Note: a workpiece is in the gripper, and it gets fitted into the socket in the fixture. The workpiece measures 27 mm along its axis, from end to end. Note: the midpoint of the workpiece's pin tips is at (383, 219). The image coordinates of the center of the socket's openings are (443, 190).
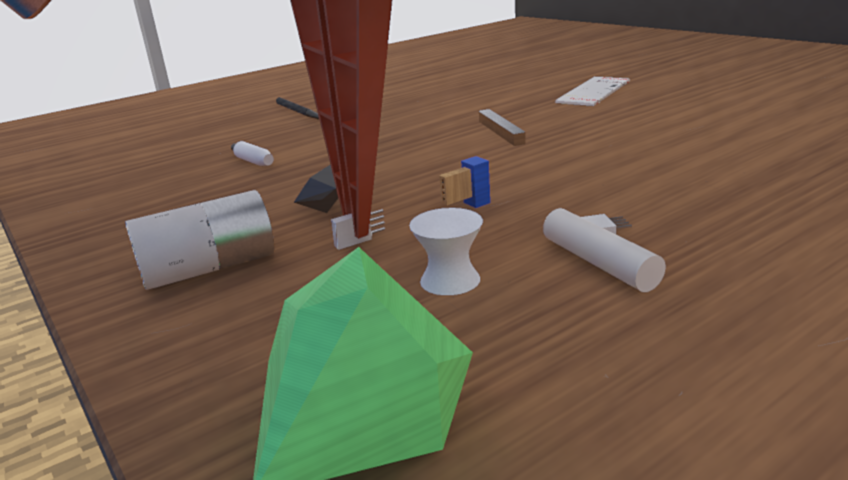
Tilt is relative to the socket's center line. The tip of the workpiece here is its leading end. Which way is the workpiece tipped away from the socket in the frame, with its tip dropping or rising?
dropping
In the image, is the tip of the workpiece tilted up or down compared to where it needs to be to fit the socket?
down
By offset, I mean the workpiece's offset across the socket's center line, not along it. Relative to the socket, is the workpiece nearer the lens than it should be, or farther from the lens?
Farther
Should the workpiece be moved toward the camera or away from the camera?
toward the camera
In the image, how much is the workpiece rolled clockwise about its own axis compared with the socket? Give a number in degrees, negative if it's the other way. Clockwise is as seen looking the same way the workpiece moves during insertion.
5
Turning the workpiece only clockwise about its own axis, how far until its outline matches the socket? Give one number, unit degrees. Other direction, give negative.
-5
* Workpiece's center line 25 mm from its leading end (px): (339, 233)
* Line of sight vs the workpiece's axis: 67°
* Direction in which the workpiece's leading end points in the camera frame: [0.86, -0.28, 0.43]
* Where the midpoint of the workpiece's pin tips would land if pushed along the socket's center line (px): (443, 199)
